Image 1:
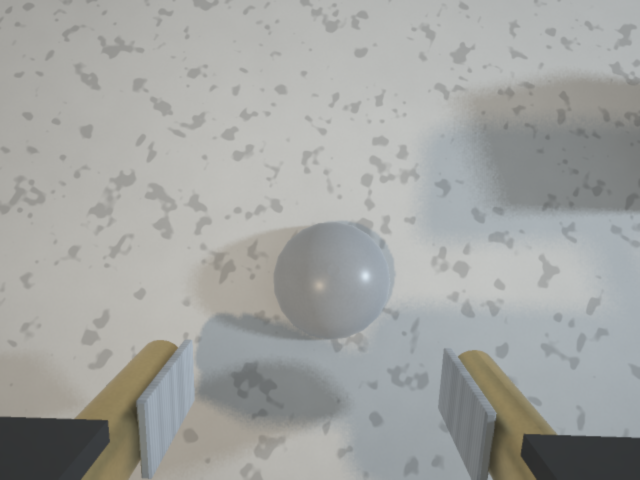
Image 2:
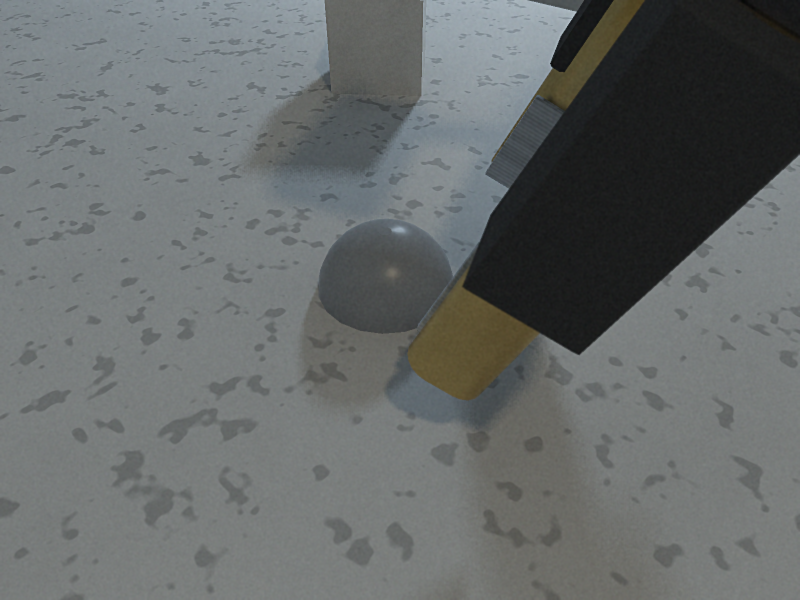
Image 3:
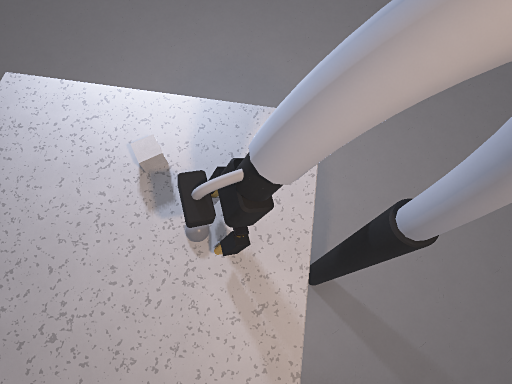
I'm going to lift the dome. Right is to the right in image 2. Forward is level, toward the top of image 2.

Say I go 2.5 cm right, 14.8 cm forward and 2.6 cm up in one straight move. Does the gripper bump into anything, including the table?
No
